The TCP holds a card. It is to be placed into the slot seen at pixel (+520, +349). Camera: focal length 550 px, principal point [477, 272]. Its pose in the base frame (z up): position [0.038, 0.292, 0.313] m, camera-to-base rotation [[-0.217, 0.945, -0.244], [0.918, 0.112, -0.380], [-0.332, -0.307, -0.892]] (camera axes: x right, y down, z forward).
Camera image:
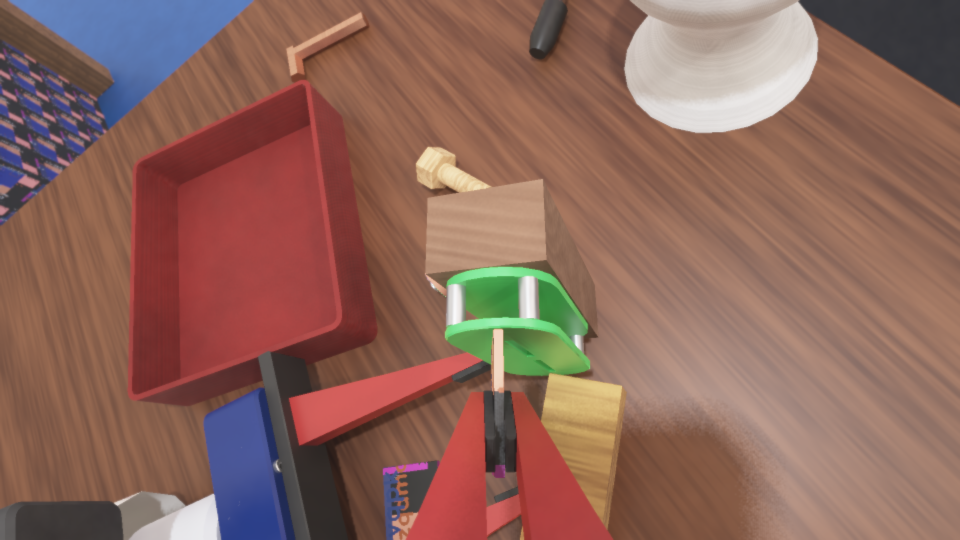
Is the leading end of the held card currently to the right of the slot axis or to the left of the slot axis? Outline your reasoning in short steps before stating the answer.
Leading end at [496, 339], slot at [520, 349]
Gap along the axis ≈ 1.3 mm
Pushed straight in, it lands at [496, 334]
Its miss has a component of 24.0 px to the left
Scale that way ≈ 3.76 px/mm
Offset = 24.0 / 3.76 = 6.4 mm
Final answer: Left

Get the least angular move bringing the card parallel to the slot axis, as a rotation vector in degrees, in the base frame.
[0, 0, 0]

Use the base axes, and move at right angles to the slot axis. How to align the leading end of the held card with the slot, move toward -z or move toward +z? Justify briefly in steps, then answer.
Move to the right ≈ 6.4 mm, along [-0.22, 0.94, -0.28]
Move further from the camera ≈ 19.3 mm, along [0.06, -0.27, -0.96]
z: 6.4 × -0.28 + 19.3 × -0.96 = -20.3 mm
Final answer: -z

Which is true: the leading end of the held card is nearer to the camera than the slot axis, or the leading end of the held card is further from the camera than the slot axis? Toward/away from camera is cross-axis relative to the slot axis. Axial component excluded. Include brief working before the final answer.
Leading end at [496, 339], slot at [520, 349]
Gap along the axis ≈ 1.3 mm
Pushed straight in, it lands at [496, 334]
Its miss has a component of 14.7 px nearer to the camera
Scale that way ≈ 0.77 px/mm
Offset = 14.7 / 0.77 = 19.1 mm
Final answer: Nearer

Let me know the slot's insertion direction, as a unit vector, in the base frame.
[-0.97, -0.23, 0.00]

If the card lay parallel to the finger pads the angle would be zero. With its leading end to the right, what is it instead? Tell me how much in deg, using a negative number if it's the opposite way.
0

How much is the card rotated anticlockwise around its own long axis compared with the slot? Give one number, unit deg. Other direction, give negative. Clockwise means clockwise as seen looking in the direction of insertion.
-19

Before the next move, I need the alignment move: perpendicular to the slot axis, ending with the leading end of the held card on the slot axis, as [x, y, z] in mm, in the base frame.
[-0.2, 0.8, -20.3]

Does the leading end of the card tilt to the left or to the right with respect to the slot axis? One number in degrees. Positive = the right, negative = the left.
0
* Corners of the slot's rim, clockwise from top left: [504, 341], [513, 340], [535, 356], [527, 356]
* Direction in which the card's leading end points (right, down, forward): [0.00, -0.95, 0.33]
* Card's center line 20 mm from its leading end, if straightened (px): [497, 422]
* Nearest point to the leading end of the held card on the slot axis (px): [520, 353]
